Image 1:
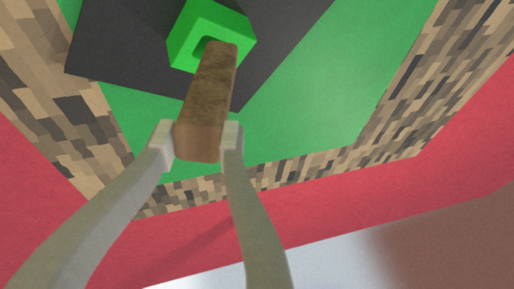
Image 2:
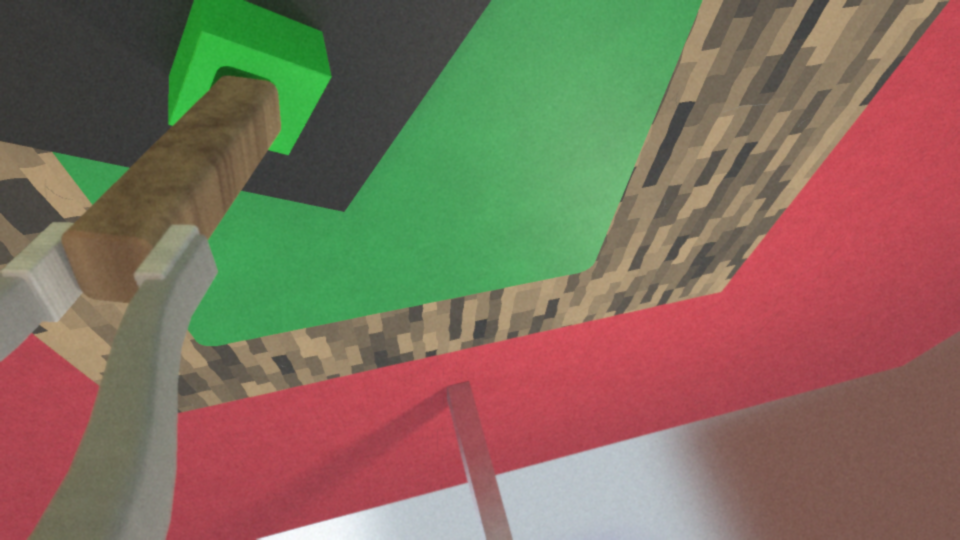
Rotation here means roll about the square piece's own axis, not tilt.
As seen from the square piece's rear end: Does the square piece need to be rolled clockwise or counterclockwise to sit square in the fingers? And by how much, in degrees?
7° counterclockwise
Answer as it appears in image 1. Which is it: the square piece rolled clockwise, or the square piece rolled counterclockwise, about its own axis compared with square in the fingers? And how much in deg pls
7° clockwise
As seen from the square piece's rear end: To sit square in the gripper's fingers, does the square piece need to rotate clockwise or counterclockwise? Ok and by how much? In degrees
7° counterclockwise
